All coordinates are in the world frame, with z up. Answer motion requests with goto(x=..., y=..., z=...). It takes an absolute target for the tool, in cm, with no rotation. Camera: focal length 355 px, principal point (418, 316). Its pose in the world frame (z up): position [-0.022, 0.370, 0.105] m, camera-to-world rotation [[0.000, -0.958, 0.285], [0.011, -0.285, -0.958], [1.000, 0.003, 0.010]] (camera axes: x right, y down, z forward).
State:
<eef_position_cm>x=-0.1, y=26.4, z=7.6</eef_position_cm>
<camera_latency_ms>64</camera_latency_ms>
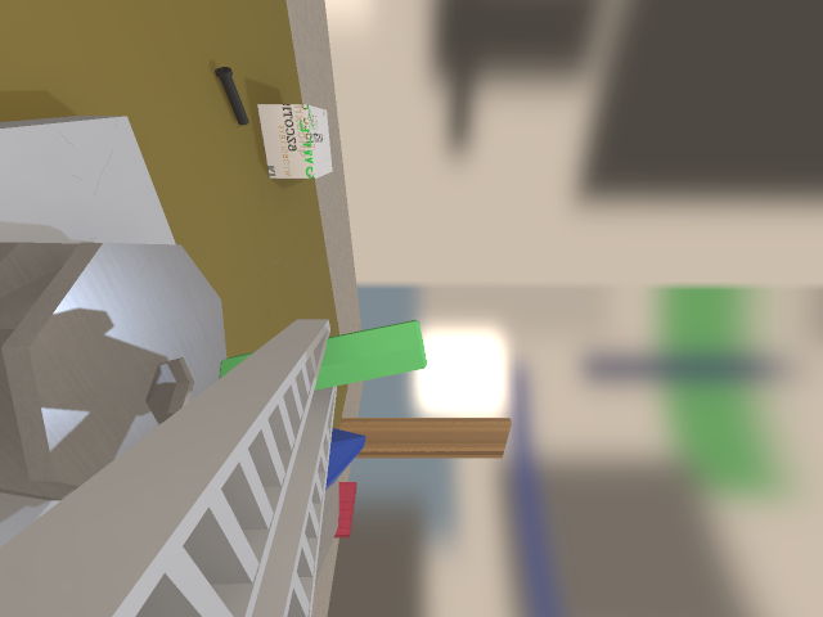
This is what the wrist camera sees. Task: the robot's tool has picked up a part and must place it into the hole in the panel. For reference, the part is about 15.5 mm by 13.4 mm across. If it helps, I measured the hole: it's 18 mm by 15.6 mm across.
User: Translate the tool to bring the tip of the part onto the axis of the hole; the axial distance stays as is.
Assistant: goto(x=-0.4, y=26.7, z=7.6)
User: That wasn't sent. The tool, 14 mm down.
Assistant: goto(x=-0.1, y=26.4, z=6.2)
